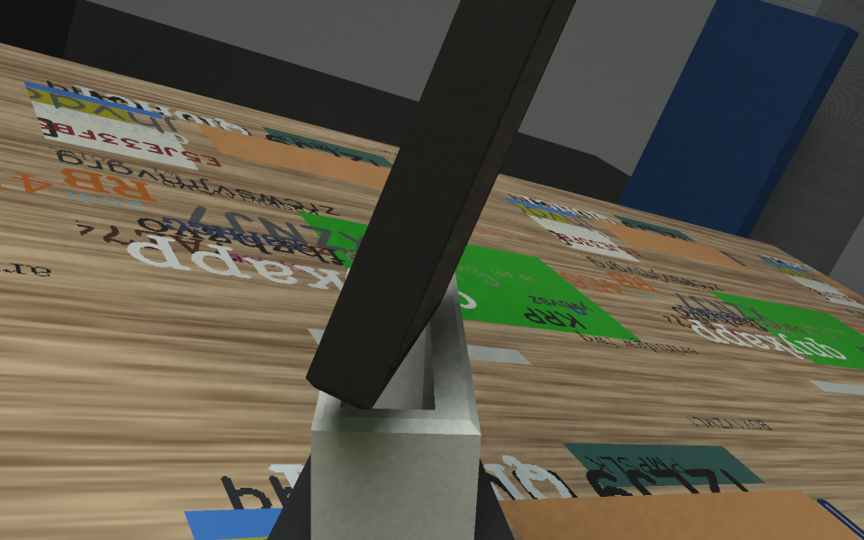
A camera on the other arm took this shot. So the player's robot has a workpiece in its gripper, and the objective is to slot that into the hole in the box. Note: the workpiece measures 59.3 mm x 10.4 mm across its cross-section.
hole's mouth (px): (391, 332)
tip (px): (382, 341)
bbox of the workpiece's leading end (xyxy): [314, 294, 429, 409]
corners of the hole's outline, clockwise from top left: (361, 279), (427, 281), (435, 410), (339, 407)
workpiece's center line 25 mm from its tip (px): (437, 213)
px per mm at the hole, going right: 5.1
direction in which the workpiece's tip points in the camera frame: [-0.39, 0.88, 0.26]
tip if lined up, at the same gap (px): (392, 310)
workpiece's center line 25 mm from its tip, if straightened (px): (385, 203)
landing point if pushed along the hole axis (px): (381, 365)
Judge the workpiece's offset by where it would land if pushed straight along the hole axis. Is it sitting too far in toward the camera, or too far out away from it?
Too far in toward the camera
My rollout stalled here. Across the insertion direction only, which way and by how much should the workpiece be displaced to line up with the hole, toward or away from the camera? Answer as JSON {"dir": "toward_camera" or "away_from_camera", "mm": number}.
{"dir": "away_from_camera", "mm": 16}
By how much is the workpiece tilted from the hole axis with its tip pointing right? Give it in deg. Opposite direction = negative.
-20
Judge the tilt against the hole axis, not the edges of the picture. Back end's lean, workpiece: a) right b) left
a
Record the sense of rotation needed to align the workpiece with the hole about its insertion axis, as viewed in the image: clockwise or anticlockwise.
anticlockwise
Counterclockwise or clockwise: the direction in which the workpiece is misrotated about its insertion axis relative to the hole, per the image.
clockwise
